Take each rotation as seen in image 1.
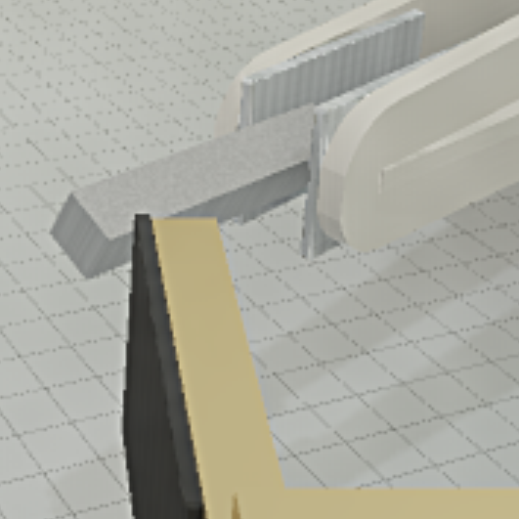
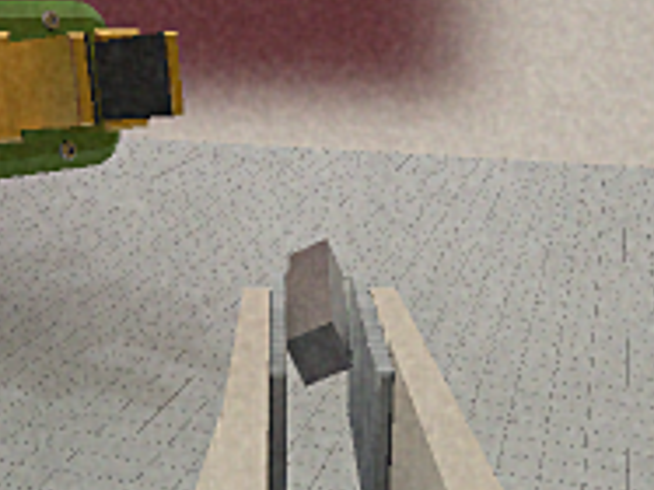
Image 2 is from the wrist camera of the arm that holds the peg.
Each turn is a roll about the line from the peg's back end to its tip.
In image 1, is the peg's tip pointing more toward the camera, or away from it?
toward
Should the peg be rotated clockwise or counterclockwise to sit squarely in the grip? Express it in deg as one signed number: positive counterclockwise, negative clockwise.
25
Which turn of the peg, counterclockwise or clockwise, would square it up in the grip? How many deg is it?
counterclockwise, 25°
